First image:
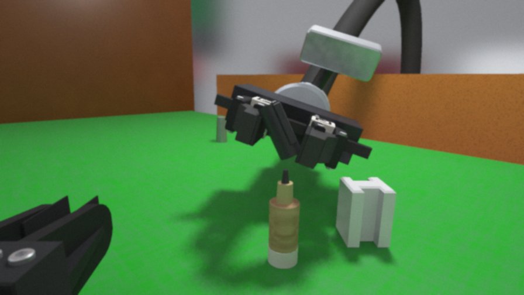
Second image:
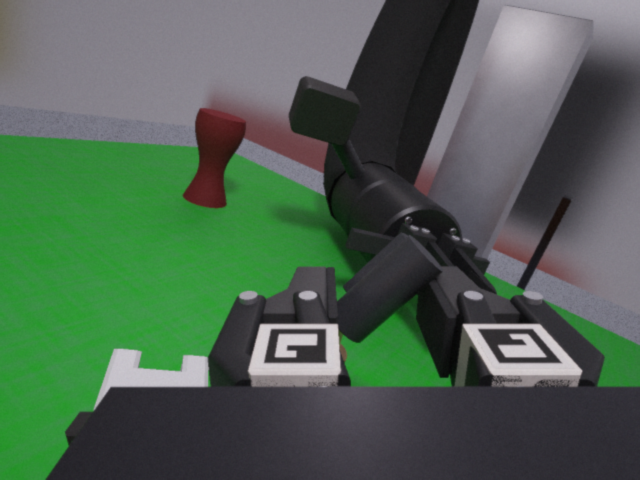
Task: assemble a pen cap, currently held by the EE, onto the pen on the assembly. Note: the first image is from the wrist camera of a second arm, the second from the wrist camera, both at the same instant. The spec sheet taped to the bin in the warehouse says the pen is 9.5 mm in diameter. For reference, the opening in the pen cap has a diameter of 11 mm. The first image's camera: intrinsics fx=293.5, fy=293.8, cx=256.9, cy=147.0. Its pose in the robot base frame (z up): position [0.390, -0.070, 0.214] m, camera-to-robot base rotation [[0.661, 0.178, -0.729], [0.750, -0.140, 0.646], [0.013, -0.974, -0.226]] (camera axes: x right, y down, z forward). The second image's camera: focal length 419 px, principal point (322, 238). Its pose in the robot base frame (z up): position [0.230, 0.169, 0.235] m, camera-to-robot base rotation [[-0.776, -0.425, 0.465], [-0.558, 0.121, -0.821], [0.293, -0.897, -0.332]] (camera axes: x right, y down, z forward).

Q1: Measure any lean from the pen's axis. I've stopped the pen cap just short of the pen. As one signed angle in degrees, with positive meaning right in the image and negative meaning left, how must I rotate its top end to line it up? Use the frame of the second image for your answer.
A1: -25.9°

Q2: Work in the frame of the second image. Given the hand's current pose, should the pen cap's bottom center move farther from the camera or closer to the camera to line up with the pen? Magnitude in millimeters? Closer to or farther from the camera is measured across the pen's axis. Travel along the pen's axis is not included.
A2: farther, 18.6 mm

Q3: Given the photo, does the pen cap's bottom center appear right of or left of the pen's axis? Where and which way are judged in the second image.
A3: right

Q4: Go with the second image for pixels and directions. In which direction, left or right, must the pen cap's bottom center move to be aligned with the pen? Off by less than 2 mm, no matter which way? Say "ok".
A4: left
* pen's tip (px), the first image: (285, 169)
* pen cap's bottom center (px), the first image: (291, 155)
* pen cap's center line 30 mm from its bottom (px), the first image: (270, 110)
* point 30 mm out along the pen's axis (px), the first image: (287, 115)
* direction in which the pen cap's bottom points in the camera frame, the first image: [0.42, 0.90, 0.10]
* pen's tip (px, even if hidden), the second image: (341, 305)
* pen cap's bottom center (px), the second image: (345, 324)
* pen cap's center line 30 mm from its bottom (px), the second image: (417, 261)
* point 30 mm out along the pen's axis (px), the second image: (368, 229)
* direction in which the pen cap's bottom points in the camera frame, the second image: [-0.69, 0.68, 0.26]
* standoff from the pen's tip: 3.7 mm
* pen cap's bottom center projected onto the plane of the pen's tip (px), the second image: (341, 334)
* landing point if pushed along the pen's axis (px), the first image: (290, 160)

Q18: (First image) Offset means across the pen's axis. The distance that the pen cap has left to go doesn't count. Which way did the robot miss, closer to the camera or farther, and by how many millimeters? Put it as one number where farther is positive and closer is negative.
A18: +18.8 mm

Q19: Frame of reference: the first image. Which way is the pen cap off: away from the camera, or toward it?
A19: away

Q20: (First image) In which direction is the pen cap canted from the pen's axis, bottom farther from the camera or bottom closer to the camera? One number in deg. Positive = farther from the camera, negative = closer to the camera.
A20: -3.6

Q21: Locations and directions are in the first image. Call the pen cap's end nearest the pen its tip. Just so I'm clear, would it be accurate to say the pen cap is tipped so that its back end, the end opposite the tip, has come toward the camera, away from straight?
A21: No

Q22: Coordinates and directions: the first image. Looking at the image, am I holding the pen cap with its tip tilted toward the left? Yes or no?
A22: No
